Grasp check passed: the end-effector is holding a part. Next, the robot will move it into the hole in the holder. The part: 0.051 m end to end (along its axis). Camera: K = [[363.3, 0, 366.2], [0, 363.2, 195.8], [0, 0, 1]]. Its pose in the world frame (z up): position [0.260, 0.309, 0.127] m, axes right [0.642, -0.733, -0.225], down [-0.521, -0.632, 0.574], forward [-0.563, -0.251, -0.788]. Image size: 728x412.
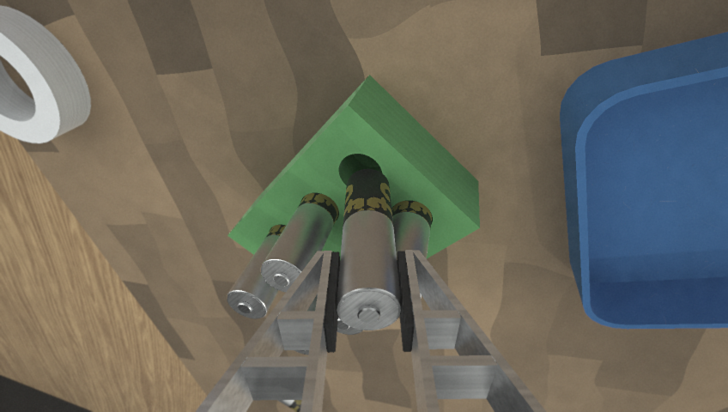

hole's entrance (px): (360, 173)
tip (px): (367, 186)
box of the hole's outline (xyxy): [338, 153, 382, 192]
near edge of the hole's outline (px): (367, 155)
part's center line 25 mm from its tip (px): (368, 236)
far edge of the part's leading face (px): (361, 203)
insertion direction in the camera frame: [0.22, -0.57, 0.79]
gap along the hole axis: 1.6 mm
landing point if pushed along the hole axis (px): (368, 184)
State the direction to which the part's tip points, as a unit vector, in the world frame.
[-0.17, 0.15, -0.97]
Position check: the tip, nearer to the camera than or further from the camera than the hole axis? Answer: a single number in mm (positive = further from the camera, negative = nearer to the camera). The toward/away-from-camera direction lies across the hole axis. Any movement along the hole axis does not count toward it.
2.7
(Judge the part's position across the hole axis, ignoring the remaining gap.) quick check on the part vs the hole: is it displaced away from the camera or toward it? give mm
away from the camera, 2.7 mm
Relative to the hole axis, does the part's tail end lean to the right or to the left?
right
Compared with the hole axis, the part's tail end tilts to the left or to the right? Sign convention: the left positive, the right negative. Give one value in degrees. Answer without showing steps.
-12
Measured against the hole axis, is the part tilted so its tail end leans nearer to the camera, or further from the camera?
nearer
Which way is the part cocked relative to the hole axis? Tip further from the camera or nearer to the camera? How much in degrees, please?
6° further
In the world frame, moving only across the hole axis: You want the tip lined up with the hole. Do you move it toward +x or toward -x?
+x
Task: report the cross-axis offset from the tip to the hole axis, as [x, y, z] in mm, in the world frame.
[1.0, 4.7, 0.0]
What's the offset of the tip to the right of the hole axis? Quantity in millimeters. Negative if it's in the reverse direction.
4.0
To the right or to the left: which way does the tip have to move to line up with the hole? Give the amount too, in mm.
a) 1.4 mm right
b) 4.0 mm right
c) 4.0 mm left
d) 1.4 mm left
c
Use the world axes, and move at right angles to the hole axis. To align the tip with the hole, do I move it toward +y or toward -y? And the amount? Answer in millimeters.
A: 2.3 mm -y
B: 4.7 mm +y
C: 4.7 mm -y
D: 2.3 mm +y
B
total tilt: 13°
